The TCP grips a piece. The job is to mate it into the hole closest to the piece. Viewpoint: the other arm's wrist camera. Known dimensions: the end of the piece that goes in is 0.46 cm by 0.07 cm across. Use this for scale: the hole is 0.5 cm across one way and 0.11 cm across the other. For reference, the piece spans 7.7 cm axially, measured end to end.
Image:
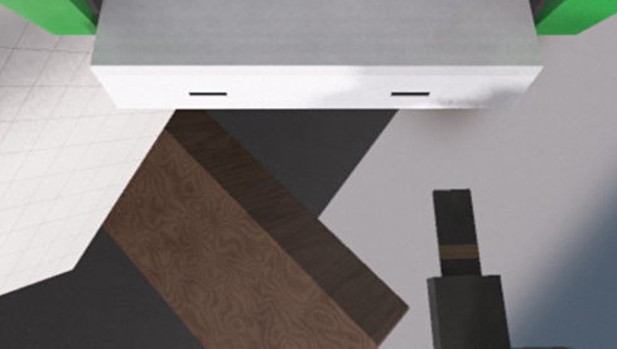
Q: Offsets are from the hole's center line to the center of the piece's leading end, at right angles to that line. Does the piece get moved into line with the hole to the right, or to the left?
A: left
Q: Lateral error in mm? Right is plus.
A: 4 mm
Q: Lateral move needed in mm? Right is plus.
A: -4 mm
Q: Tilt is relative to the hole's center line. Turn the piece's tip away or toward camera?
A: away
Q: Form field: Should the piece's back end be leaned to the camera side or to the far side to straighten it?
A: The back end should be leaned 7° to the camera side.
